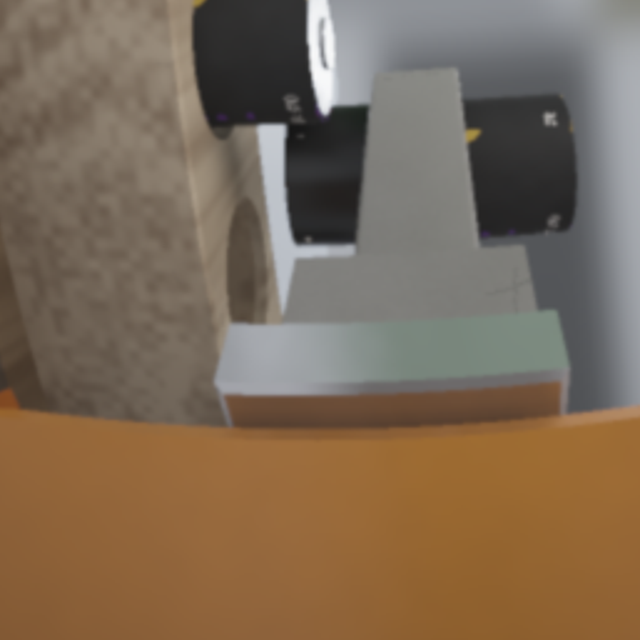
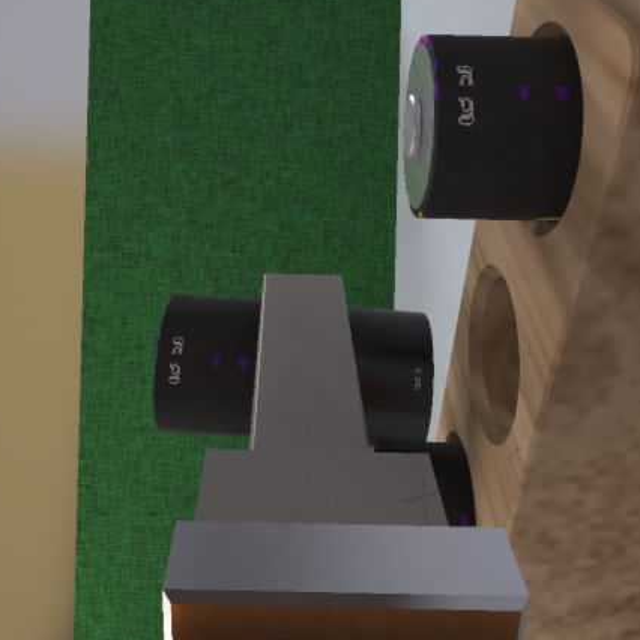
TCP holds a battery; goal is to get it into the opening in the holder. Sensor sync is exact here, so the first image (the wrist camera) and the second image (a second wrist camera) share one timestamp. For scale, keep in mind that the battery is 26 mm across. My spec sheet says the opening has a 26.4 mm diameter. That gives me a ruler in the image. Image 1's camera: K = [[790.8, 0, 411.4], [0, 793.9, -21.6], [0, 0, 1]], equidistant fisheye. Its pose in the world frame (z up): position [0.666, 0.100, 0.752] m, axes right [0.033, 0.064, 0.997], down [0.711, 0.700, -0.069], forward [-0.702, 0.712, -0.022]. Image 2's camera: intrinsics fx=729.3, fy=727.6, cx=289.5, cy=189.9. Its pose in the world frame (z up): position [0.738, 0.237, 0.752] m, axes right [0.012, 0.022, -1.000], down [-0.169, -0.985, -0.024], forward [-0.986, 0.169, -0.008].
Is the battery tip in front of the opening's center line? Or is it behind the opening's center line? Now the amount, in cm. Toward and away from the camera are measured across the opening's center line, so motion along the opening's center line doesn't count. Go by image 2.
Behind, 1.81 cm

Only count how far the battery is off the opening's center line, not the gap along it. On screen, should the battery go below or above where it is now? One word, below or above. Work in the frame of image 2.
above

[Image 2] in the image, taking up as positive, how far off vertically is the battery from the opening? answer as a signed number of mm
-5.1 mm

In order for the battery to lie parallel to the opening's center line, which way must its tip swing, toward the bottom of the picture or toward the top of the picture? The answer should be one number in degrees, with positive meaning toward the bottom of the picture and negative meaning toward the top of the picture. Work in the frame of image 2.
-3

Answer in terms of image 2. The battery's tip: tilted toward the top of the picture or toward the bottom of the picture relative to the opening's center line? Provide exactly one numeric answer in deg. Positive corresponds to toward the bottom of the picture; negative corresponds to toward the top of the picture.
3

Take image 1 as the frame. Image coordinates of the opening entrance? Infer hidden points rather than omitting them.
x=249, y=279

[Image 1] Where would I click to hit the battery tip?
x=293, y=176

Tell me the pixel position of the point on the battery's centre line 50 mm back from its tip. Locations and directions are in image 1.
x=562, y=162

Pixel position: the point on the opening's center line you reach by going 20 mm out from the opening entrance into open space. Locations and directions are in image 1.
x=358, y=276

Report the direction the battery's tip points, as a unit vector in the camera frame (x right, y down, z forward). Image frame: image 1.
[-1.00, 0.05, -0.03]

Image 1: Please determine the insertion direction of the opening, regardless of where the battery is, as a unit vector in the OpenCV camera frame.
[-1.00, 0.07, 0.02]

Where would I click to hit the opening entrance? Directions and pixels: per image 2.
x=491, y=352

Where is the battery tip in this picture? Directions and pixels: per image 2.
x=422, y=380

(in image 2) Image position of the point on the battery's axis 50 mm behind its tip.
x=166, y=360

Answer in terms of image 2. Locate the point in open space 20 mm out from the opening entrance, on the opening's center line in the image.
x=374, y=350

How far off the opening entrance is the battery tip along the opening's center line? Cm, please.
0.85 cm

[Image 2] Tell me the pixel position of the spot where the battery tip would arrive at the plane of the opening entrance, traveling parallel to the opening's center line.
x=465, y=381

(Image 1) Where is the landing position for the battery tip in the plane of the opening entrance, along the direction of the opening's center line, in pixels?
x=248, y=178
